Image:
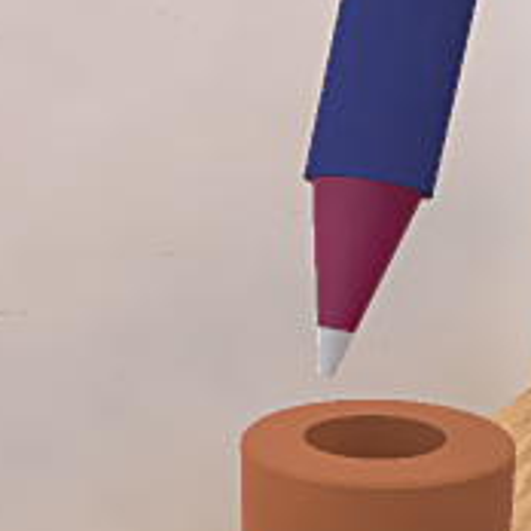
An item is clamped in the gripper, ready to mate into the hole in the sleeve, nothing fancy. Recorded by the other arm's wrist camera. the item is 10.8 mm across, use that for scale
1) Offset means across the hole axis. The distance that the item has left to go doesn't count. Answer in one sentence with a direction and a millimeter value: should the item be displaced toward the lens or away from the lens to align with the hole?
It should be displaced 3.6 mm away from the lens.
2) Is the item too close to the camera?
Yes.
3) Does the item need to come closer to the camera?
No.
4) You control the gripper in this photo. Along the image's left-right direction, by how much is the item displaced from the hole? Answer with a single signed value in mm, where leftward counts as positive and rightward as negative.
+4.2 mm
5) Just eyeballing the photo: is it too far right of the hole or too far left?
It's too far left.
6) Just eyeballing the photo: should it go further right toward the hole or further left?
It should go further right.
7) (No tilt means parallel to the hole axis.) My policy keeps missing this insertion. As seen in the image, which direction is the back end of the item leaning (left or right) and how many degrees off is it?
Right, 11 degrees
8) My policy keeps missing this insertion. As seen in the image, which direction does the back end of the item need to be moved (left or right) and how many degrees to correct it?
Left, 11 degrees
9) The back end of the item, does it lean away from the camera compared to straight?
Yes
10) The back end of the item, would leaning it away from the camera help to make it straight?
No
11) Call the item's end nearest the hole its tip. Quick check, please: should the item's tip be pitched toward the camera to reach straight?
No
